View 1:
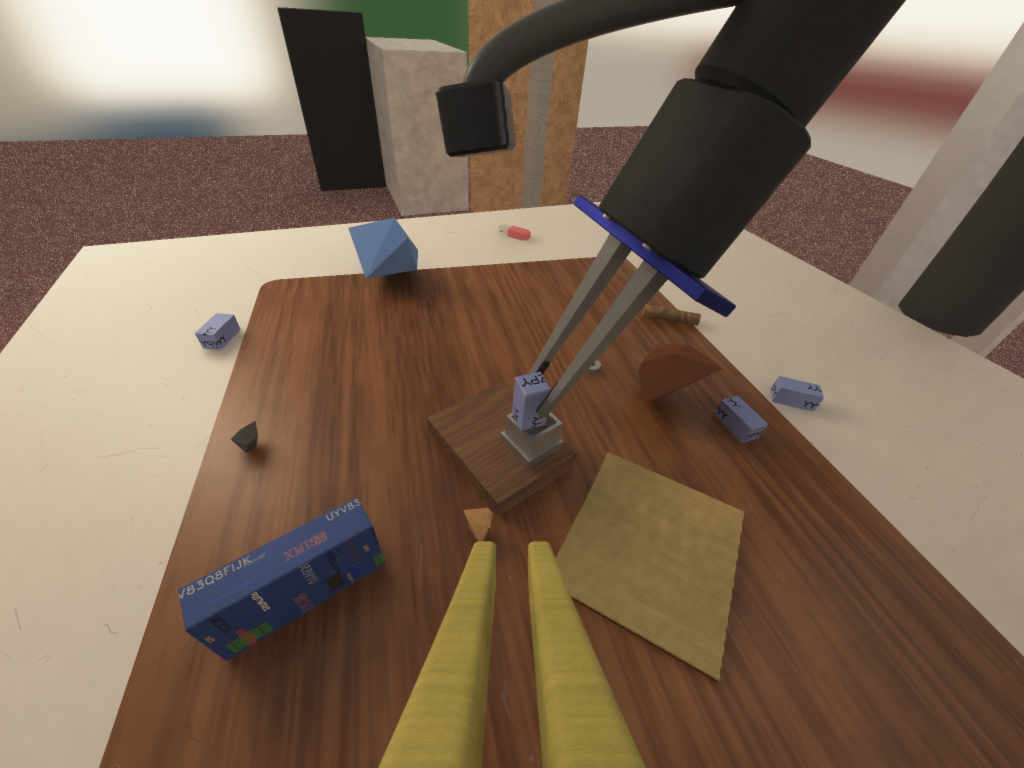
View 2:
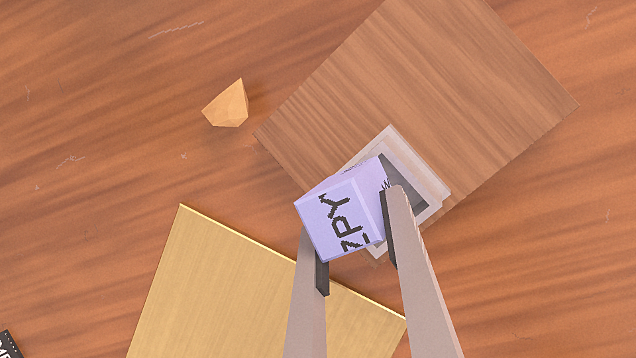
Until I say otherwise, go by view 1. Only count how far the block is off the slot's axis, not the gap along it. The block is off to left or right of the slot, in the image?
Left
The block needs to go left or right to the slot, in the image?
Right
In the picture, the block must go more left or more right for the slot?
More right
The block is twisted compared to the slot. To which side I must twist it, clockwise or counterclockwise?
Counterclockwise
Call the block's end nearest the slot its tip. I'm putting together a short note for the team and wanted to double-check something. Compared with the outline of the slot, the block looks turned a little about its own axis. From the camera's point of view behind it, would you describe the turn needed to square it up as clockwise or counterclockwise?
Counterclockwise
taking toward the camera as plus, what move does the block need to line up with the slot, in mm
-4 mm
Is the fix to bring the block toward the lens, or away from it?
Away from the lens, 4 mm.
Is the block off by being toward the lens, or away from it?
Toward the lens, 4 mm.
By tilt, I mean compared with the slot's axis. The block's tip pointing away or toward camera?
away
